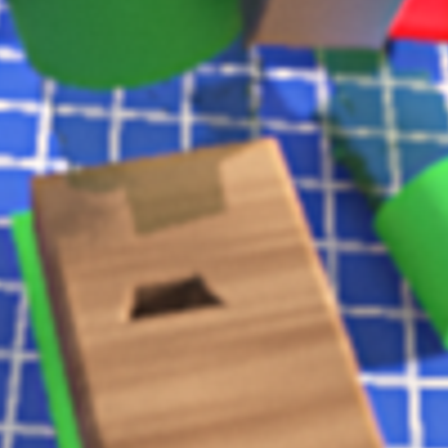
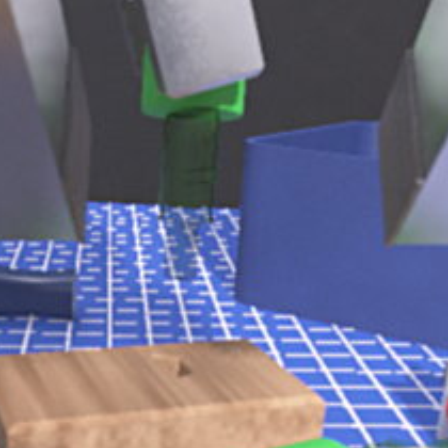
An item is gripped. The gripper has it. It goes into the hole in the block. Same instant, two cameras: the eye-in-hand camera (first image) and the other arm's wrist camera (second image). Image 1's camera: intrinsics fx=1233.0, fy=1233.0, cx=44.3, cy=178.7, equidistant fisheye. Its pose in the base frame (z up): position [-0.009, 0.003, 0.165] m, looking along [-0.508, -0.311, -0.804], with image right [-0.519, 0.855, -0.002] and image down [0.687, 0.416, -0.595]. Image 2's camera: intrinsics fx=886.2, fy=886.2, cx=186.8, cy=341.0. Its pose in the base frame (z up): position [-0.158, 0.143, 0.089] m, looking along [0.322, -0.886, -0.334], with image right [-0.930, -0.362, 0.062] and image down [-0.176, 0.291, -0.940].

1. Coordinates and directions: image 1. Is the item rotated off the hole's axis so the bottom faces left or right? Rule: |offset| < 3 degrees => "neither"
Right

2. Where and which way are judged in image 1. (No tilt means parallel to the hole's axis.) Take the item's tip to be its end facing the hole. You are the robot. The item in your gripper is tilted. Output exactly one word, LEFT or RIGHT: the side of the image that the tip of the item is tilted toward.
RIGHT

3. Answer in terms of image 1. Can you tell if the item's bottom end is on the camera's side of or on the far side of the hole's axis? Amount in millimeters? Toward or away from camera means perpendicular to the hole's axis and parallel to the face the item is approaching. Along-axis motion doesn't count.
0.1 mm to the far side

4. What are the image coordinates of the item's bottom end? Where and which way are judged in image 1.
(178,213)

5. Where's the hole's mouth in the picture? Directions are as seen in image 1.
(168,295)

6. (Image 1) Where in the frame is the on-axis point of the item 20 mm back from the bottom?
(155,108)

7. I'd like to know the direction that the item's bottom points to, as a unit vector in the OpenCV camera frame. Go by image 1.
[0.21, 0.61, 0.76]

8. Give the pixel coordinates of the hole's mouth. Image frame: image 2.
(174,365)

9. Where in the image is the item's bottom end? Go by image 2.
(180,278)

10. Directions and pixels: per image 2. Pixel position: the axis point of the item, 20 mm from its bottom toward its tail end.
(186,184)

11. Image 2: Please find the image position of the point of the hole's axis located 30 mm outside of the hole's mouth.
(183,232)

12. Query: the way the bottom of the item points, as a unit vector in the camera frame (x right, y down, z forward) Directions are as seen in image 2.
[-0.07, 0.99, 0.12]

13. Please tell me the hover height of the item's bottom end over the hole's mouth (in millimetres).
19.8

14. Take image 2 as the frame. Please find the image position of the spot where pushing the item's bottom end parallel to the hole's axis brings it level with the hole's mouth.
(175,364)

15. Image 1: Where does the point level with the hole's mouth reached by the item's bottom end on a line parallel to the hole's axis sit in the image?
(166,294)
